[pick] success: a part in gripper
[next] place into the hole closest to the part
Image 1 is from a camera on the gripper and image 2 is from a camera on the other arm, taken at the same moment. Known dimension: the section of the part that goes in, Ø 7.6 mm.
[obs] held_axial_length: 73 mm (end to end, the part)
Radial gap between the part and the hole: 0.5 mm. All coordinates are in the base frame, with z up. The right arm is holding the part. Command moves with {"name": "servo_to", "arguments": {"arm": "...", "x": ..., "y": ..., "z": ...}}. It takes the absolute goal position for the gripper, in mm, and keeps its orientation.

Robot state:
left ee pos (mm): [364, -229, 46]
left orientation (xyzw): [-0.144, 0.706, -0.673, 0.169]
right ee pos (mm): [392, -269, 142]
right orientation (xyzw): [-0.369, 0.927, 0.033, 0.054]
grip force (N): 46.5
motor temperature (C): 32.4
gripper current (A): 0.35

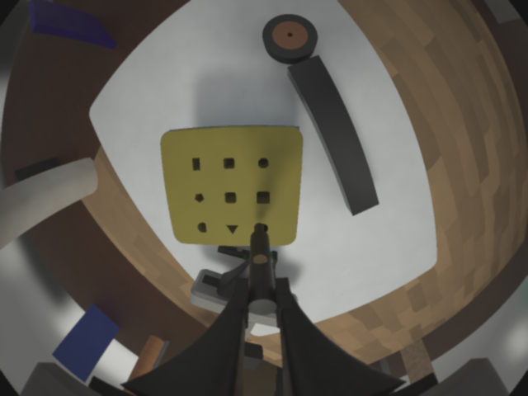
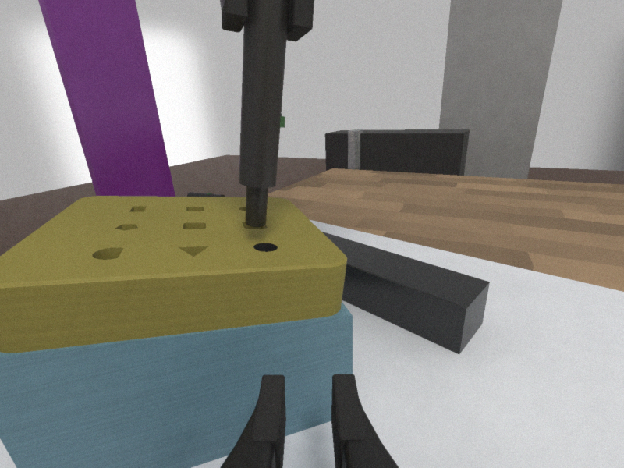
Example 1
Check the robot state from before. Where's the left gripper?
[364, -229, 46]

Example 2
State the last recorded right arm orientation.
[-0.369, 0.927, 0.033, 0.054]
